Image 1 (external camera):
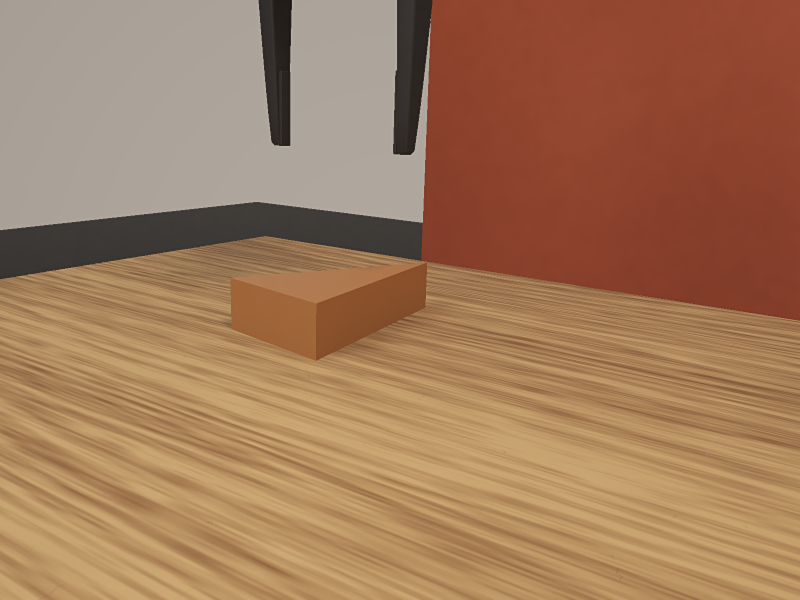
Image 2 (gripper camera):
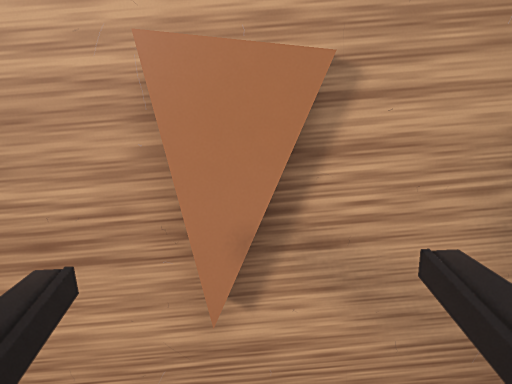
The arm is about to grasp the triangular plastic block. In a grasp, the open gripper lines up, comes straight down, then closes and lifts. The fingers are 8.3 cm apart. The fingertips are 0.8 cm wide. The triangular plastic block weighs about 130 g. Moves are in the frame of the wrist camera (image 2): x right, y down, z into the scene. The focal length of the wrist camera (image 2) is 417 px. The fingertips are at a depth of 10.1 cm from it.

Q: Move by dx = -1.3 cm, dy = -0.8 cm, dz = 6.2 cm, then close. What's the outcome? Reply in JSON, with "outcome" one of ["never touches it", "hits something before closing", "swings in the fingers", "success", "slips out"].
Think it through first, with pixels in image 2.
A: Open fingertips: (111, 225) and (323, 215)
Their height above the table: 4.1 cm
Way in: clear.
Between the pads: nothing. They close 1.1 cm short of it.
Answer: {"outcome": "never touches it"}

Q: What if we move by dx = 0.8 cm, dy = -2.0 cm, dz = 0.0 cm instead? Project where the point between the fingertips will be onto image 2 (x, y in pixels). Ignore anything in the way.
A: (283, 190)

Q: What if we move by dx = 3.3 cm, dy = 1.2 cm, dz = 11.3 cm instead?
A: (316, 252)

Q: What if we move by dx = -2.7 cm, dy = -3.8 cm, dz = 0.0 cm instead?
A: (137, 114)

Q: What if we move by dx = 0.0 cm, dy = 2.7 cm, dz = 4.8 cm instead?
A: (251, 319)

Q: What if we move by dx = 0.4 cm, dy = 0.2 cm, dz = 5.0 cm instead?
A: (263, 249)
